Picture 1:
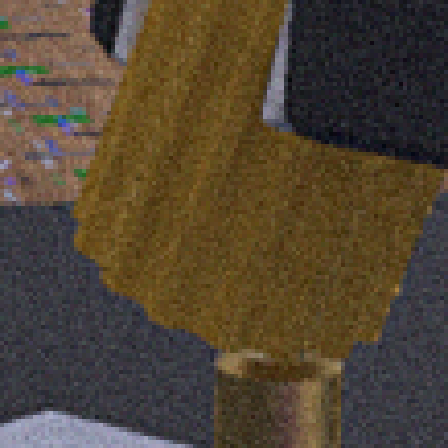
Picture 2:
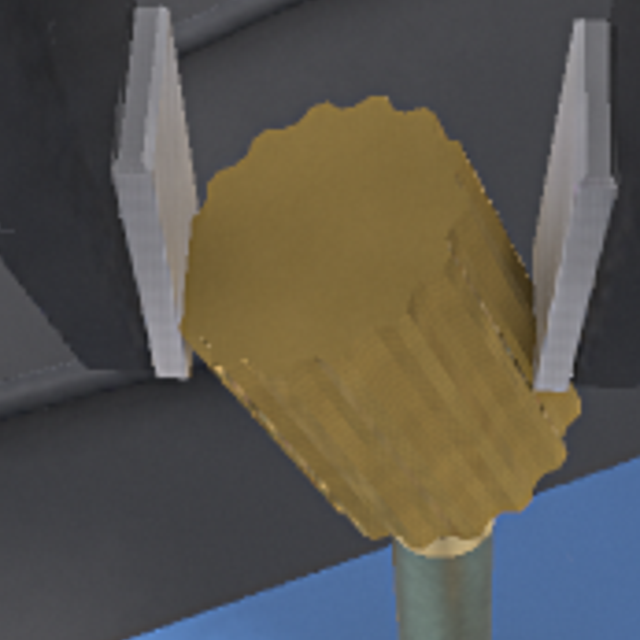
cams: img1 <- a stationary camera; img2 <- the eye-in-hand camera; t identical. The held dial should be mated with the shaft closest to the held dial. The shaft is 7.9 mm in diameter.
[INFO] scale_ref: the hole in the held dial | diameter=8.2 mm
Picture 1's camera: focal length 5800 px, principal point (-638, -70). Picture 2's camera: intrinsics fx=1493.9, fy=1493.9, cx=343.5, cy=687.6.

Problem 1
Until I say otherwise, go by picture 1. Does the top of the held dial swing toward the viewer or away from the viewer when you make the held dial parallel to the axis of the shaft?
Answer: away
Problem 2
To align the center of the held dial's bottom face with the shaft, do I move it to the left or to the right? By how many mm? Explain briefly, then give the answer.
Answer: Leading end at (227, 266), shaft at (279, 348)
Gap along the axis ≈ 5.4 mm
Pushed straight on, it lands at (226, 350)
Its miss has a component of 53.2 px to the left
Scale that way ≈ 16.13 px/mm
Offset = 53.2 / 16.13 = 3.3 mm
So: 3.3 mm right
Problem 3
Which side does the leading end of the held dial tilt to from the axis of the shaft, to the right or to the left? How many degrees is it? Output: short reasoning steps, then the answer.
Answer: Leading end at (227, 266)
10 mm back along its center line: (279, 134)
If it were straight, that would be at (231, 111)
The difference has a component of 48.8 px to the right
At about 16.34 px/mm, that's 48.8 / 16.34 = 3.0 mm
Its top leans asin(3.0 / 10) = 17° that way, so its leading end points to the left
So: 17° left
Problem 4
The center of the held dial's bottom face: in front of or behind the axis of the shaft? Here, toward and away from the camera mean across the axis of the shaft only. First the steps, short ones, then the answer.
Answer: Picture 1: leading end at (227, 266), shaft at (279, 348)
Picture 2: leading end at (446, 424), shaft at (441, 508)
Let g be the gap along the axis, d the offset away from picture 1's camera, and s the offset to the right in picture 1
s ≈ -3.3 mm
In picture 1 it looks 5.0 mm out along the axis: 0.96 g + 0.27 d = 5.0
In picture 2 it looks 0.5 mm across the axis (right is positive): 0.92 d - 0.4 s = 0.5
Solving: g = 5.5 mm, d = -0.9 mm
So: in front
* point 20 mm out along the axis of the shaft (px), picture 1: (286, 37)
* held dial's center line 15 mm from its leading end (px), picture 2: (364, 305)
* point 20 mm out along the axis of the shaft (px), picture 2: (436, 301)
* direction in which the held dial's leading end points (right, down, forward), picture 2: [0.42, 0.38, 0.83]
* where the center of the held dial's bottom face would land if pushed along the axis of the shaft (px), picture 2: (447, 475)
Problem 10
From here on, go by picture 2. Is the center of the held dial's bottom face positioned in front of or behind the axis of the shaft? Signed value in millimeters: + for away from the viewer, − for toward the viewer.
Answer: 3.4
